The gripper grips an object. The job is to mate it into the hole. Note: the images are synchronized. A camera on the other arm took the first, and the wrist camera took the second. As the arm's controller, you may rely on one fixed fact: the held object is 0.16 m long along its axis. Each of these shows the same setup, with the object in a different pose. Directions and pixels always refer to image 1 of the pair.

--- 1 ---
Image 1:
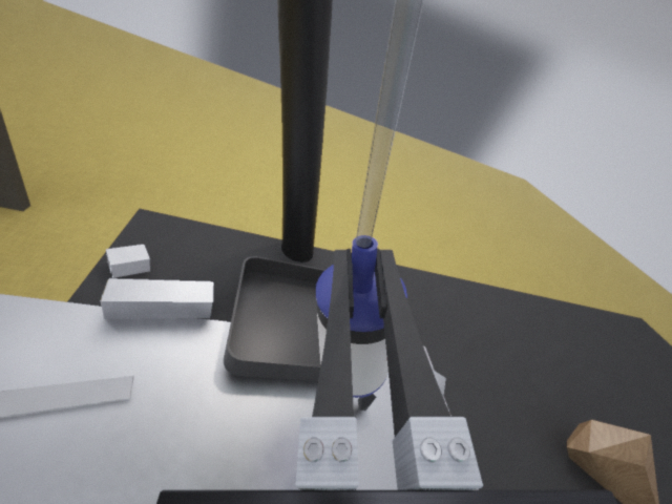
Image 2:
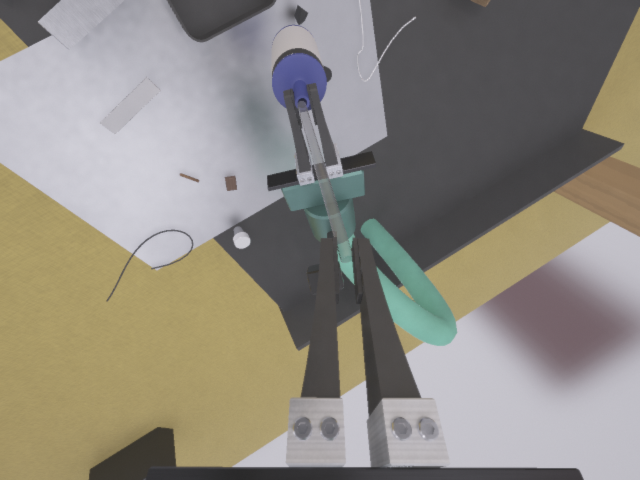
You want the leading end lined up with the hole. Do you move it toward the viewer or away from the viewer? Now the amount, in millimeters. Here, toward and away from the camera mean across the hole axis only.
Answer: 1 mm away

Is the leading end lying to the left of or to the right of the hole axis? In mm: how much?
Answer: 1 mm left
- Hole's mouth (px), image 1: (364, 243)
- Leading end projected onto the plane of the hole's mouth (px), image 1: (362, 244)

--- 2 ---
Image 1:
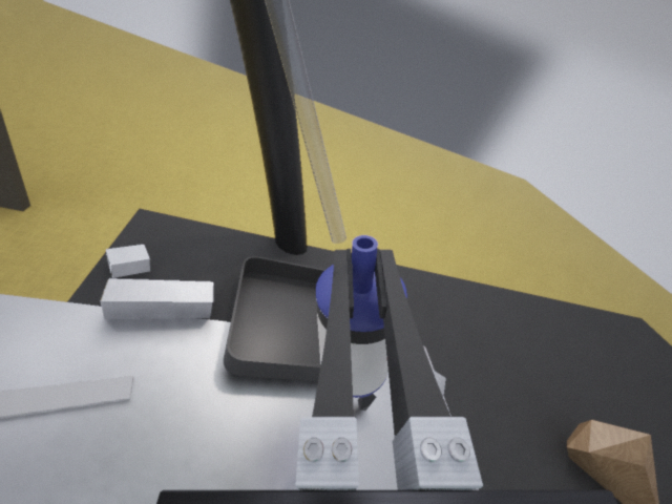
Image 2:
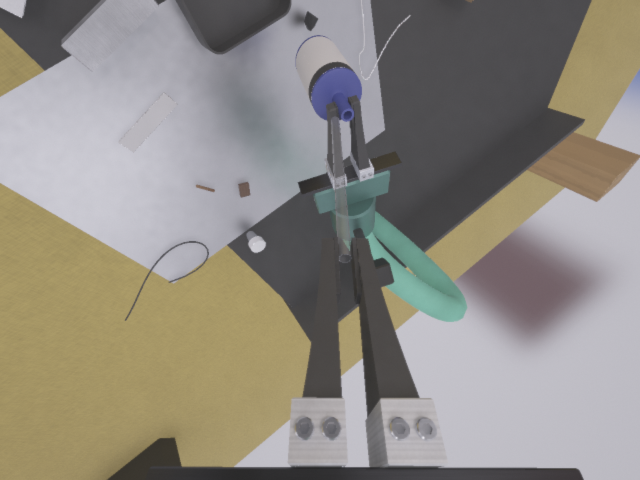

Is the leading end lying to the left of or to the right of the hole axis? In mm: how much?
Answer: 13 mm left
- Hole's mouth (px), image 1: (364, 243)
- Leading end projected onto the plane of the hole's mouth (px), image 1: (339, 242)

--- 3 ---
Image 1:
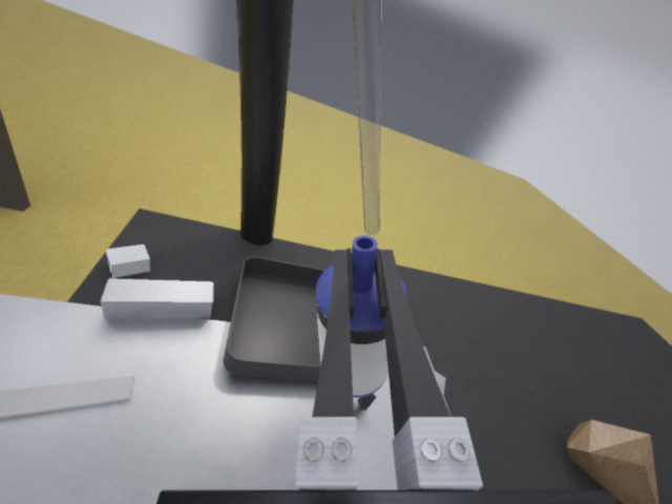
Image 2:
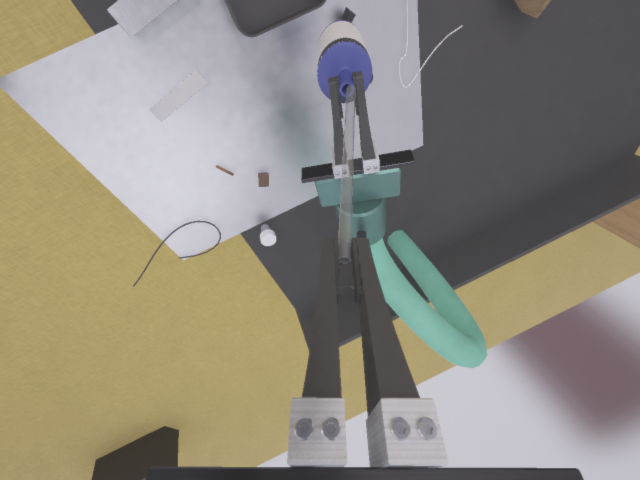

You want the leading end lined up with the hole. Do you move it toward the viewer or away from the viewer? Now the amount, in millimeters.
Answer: 2 mm toward

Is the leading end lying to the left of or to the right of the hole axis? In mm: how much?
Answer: 3 mm right
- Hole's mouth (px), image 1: (364, 243)
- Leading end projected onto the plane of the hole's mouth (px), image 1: (370, 240)
